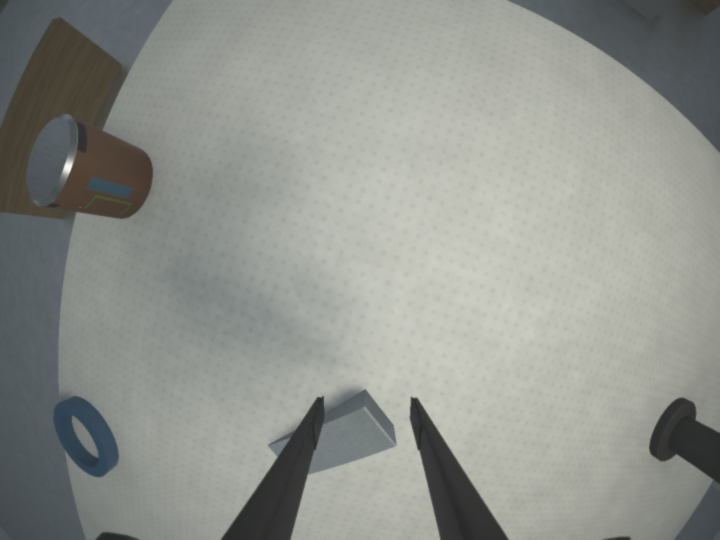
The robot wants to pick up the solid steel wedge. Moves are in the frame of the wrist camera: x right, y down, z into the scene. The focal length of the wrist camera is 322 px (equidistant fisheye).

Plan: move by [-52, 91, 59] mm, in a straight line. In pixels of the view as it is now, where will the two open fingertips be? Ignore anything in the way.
[271, 472] and [326, 477]

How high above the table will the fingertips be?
46 mm

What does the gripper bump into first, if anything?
Nothing

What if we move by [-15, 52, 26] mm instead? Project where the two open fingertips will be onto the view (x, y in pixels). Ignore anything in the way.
[308, 459] and [377, 461]

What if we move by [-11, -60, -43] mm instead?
[279, 302] and [403, 303]

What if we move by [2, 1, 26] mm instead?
[331, 391] and [406, 391]
